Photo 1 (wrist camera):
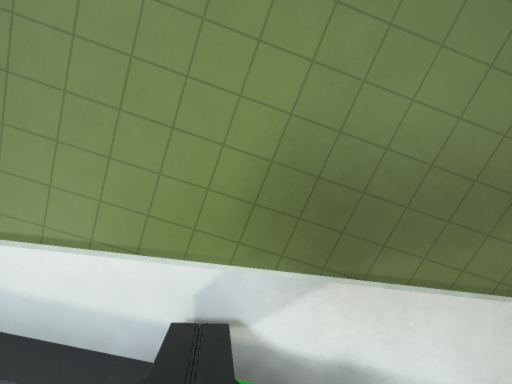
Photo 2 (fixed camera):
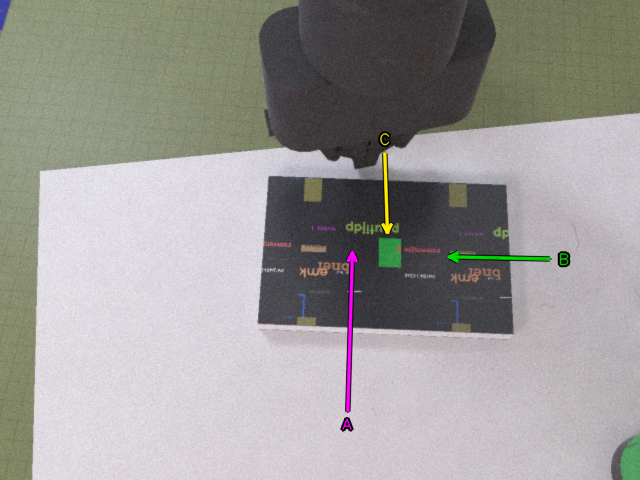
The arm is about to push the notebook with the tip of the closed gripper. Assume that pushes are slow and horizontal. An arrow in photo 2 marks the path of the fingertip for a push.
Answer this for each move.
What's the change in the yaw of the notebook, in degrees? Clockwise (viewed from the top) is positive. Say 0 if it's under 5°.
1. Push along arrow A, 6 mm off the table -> 17
